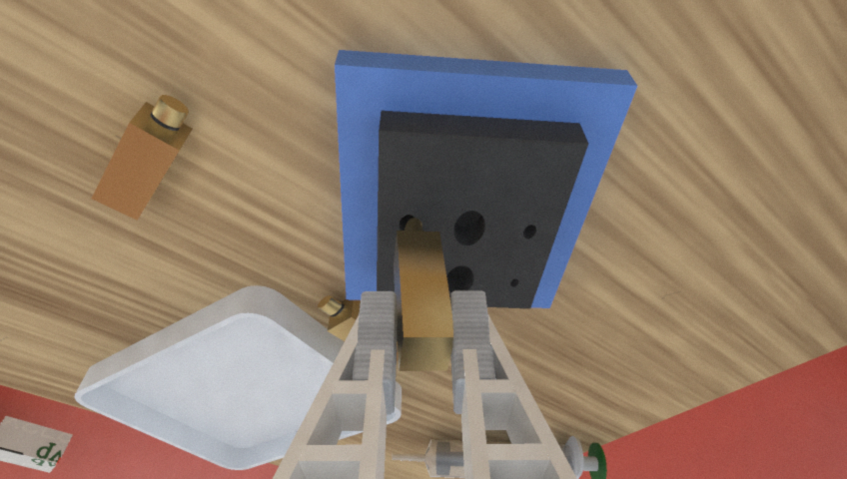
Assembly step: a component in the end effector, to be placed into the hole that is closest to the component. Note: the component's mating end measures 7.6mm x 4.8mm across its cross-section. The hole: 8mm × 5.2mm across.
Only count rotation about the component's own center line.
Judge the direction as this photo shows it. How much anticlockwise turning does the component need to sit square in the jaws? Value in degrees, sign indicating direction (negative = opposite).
7
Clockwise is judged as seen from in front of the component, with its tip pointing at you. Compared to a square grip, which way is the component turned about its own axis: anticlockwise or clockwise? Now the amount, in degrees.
7 degrees anticlockwise
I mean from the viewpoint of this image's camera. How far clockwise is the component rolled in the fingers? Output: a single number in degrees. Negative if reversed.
7
